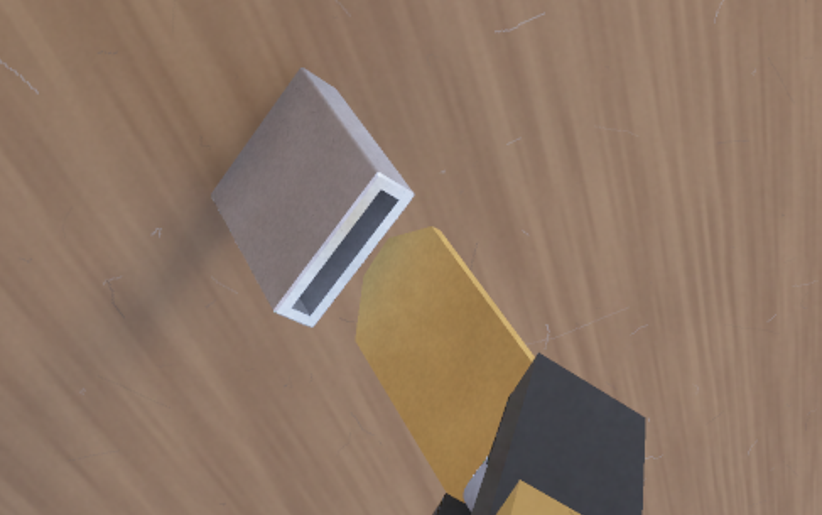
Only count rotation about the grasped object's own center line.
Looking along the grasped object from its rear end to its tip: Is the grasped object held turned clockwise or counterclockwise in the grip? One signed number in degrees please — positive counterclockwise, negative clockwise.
-5
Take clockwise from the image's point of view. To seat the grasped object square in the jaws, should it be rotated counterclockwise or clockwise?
Counterclockwise
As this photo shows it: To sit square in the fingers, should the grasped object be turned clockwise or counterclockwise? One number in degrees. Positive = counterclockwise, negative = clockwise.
+5
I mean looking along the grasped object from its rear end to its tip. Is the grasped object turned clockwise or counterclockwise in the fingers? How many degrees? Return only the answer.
Clockwise, 5 degrees
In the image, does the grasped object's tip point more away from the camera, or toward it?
Away
